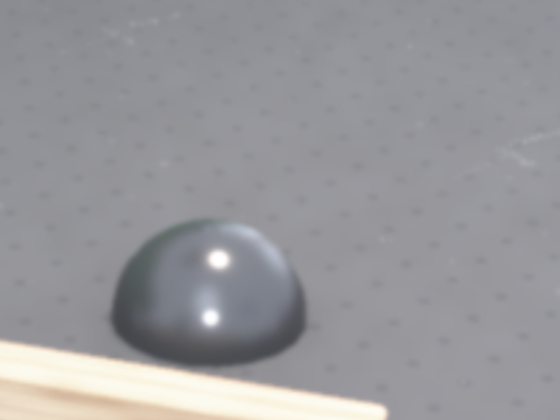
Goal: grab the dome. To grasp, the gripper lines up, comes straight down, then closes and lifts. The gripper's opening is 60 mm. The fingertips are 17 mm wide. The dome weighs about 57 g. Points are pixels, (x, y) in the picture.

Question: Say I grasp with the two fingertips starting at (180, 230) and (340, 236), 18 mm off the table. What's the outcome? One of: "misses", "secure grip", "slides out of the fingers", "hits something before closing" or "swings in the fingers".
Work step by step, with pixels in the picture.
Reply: Way in: a finger hits the dome at (179, 232).
Answer: hits something before closing
